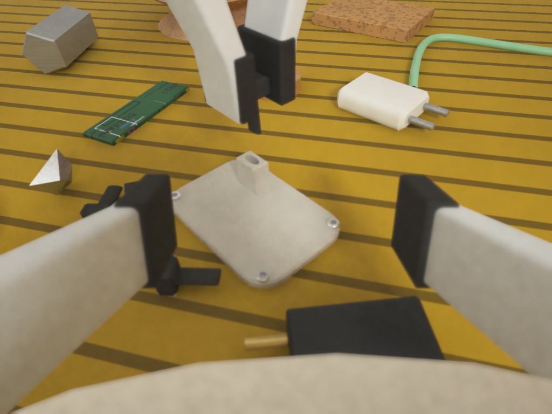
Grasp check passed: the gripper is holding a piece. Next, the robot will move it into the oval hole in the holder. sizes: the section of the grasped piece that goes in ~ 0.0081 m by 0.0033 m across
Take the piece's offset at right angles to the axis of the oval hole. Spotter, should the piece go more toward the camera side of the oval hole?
No
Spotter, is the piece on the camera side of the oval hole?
Yes
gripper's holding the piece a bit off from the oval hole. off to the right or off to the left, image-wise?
to the right
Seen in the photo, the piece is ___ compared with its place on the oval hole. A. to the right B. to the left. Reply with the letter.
A
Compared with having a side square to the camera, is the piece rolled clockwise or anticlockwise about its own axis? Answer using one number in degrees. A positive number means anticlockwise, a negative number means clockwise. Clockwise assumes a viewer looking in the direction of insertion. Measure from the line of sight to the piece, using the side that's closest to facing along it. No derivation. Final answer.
36
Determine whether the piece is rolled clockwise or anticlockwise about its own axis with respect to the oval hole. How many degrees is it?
0°
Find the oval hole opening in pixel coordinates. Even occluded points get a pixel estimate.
(252, 159)
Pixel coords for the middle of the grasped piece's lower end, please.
(254, 131)
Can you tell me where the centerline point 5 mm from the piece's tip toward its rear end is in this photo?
(253, 121)
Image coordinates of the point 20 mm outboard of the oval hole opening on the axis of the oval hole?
(248, 122)
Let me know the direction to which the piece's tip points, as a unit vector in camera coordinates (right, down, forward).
[0.06, 0.73, 0.69]
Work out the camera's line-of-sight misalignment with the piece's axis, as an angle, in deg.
58°
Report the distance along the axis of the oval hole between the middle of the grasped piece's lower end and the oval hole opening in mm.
16.6 mm
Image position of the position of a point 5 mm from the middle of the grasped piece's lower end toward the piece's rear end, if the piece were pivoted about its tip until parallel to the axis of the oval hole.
(254, 121)
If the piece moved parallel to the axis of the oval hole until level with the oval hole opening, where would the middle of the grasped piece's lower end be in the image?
(257, 161)
